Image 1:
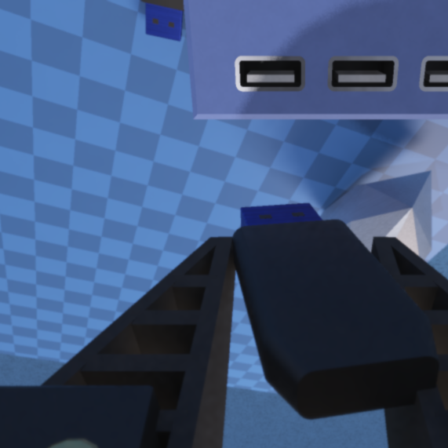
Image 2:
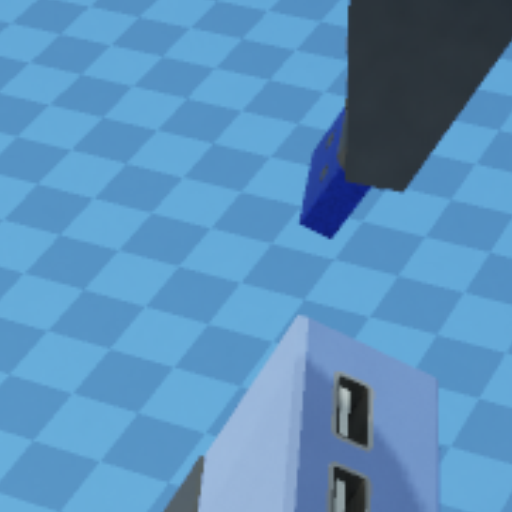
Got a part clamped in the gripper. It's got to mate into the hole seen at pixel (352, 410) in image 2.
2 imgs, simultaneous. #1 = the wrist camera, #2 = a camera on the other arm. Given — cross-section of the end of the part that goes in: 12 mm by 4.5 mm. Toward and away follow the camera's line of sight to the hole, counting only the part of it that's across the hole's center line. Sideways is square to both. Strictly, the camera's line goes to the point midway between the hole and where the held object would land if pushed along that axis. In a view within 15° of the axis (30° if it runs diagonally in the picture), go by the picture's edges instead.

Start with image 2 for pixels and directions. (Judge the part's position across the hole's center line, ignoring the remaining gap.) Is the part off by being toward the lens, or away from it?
Toward the lens, 8.1 mm.

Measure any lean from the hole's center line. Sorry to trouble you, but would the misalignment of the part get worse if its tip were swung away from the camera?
Yes

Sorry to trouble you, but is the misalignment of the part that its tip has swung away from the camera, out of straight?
Yes

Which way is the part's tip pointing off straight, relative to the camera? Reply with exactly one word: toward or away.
away

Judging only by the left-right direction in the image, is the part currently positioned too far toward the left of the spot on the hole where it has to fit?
Yes

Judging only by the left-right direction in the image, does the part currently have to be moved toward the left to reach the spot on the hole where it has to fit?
No
